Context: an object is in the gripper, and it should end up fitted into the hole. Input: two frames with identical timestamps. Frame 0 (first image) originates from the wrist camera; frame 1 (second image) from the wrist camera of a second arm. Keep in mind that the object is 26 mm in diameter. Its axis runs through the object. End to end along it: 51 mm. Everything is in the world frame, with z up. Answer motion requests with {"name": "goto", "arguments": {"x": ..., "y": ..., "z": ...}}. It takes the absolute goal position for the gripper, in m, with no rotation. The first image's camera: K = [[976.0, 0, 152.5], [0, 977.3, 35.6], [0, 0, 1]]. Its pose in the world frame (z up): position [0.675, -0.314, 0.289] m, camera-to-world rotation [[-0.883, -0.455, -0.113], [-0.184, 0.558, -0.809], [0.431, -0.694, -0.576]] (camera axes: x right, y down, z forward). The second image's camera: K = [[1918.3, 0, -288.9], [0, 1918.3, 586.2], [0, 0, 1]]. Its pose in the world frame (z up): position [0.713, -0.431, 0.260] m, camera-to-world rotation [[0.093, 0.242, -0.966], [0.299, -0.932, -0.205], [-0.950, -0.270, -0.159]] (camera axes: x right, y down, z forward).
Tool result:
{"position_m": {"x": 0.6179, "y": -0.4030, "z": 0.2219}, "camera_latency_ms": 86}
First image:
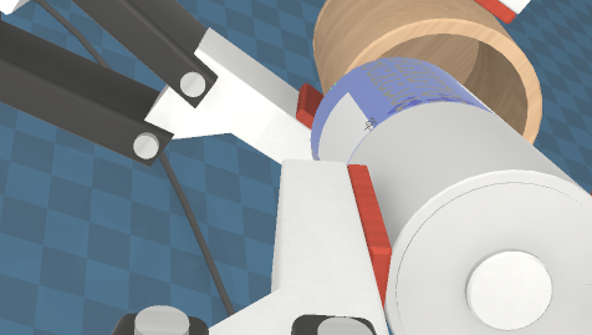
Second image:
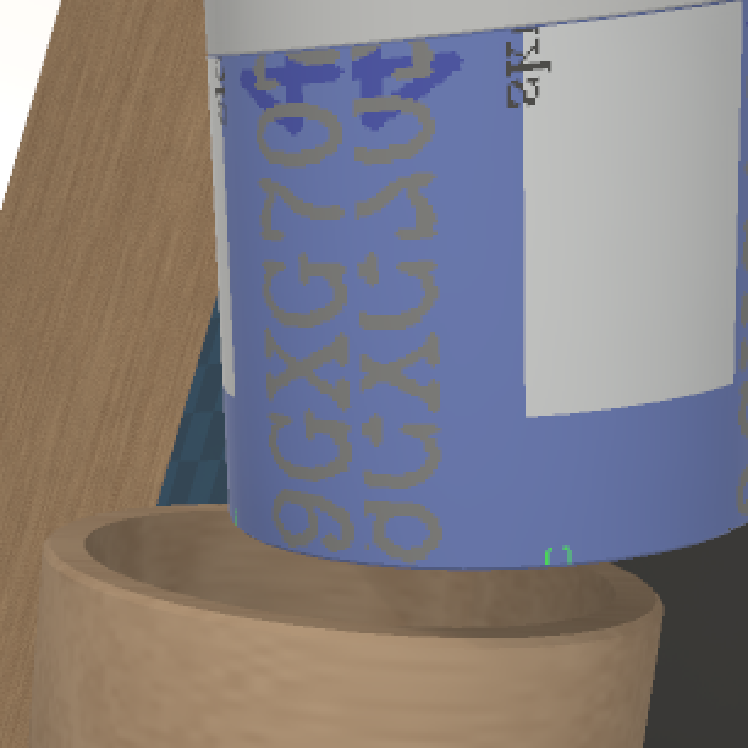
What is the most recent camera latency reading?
86 ms

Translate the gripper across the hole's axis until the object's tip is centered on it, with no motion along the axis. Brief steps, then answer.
Now at {"x": 0.6179, "y": -0.4030, "z": 0.2219}
Move by {"x": -0.0058, "y": -0.0013, "z": 0.0048}
x: 0.6179 - 0.0058 = 0.6121
y: -0.4030 - 0.0013 = -0.4043
z: 0.2219 + 0.0048 = 0.2267
Answer: {"name": "goto", "arguments": {"x": 0.6121, "y": -0.4043, "z": 0.2267}}
